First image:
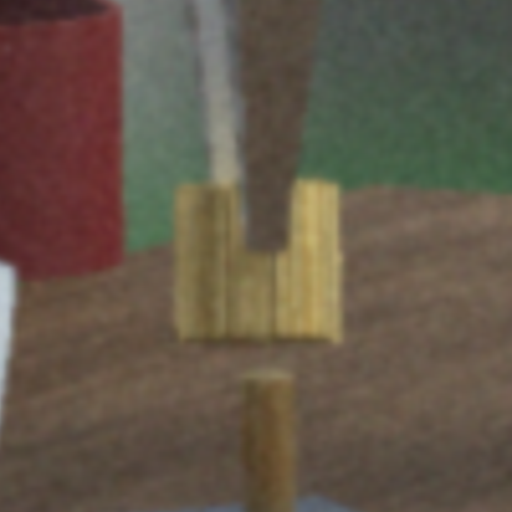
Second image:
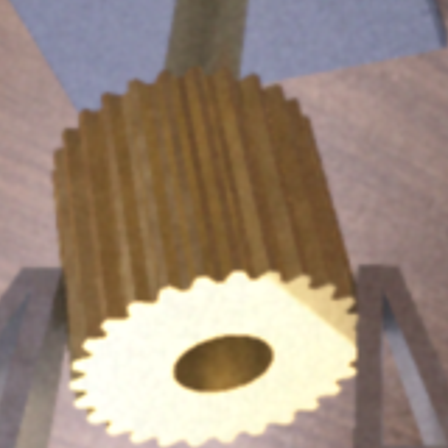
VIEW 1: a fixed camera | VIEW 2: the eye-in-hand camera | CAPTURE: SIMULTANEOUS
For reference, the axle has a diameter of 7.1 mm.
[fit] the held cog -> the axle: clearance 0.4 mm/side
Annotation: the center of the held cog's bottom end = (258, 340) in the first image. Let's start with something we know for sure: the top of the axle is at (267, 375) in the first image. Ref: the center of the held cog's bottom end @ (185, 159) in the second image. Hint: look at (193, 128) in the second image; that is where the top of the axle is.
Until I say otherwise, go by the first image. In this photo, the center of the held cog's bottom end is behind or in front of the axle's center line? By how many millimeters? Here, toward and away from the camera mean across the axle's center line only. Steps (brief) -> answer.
The first image: leading end at (258, 340), axle at (267, 375)
The second image: leading end at (185, 159), axle at (193, 128)
Let g be the gap along the axis, d the offset away from the first image's camera, and s the offset to the right in the first image
s ≈ -1.2 mm
In the first image it looks 4.8 mm out along the axis: 0.98 g + 0.19 d = 4.8
In the second image it looks -0.3 mm across the axis (right is positive): 1.0 d + 0.04 s = -0.3
Solving: g = 4.9 mm, d = -0.3 mm
So: in front, 0.3 mm

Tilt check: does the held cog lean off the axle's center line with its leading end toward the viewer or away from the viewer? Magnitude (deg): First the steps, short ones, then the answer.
If it were straight, the held cog would be seen about 80° from end-on
It's seen about 94° from end-on
Its tail end leans 94 - 80 = 14° away from the viewer, so its leading end points toward the viewer
So: toward, 14°

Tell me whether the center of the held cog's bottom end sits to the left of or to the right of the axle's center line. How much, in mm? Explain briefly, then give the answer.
Leading end at (258, 340), axle at (267, 375)
Gap along the axis ≈ 5.0 mm
Pushed straight on, it lands at (258, 375)
Its miss has a component of 9.1 px to the left
Scale that way ≈ 7.3 px/mm
Offset = 9.1 / 7.3 = 1.2 mm
So: left, 1.2 mm

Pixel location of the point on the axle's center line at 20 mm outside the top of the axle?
(266, 231)

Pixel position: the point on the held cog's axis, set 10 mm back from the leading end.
(257, 267)

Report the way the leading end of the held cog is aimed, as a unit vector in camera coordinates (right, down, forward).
[0.01, 1.00, -0.03]

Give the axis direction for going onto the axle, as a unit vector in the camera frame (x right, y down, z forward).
[0.02, 0.98, 0.21]

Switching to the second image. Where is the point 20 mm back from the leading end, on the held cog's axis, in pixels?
(221, 353)

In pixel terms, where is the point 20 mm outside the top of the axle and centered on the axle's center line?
(167, 311)

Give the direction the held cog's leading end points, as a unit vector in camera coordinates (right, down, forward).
[-0.24, -0.69, 0.69]

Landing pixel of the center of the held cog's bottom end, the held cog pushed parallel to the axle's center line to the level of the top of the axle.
(191, 118)
